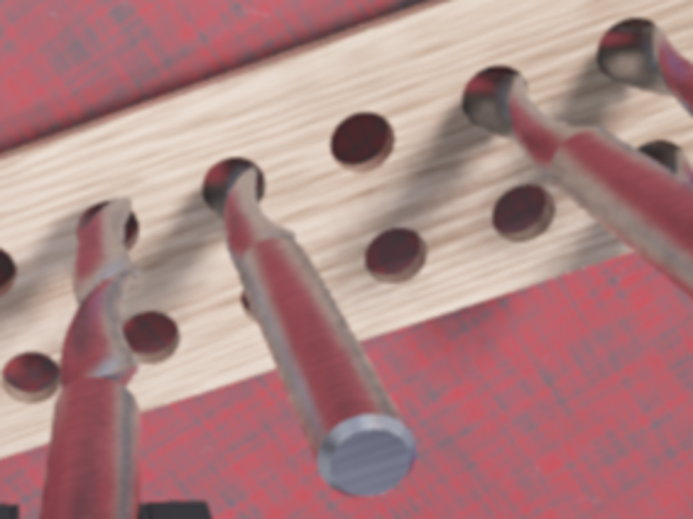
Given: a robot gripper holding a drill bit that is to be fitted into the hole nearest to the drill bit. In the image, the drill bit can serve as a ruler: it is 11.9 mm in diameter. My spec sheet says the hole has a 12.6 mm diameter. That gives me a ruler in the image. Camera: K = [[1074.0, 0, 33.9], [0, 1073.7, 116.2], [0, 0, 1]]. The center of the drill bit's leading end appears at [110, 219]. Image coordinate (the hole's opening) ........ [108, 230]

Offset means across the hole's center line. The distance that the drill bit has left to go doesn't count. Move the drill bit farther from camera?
Yes
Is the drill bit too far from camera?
No
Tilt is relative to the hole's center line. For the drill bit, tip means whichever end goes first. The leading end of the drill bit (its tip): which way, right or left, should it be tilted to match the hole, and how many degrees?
Left, 6°
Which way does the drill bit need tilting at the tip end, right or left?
Left
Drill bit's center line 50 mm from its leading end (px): [100, 358]
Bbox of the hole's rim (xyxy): [76, 200, 139, 259]
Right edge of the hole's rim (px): [139, 224]
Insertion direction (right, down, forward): [-0.01, -0.32, 0.95]
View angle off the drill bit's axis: 25°
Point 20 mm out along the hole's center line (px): [116, 277]
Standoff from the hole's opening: 3.2 mm
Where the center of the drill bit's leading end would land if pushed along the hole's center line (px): [108, 212]
